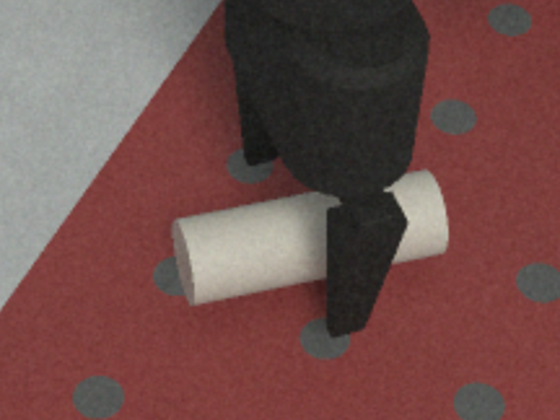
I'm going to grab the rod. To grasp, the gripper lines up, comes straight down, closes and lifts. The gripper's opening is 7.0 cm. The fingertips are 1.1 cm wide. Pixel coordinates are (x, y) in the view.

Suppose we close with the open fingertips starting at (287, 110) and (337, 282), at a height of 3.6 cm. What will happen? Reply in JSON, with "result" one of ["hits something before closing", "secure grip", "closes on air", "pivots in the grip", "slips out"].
{"result": "closes on air"}
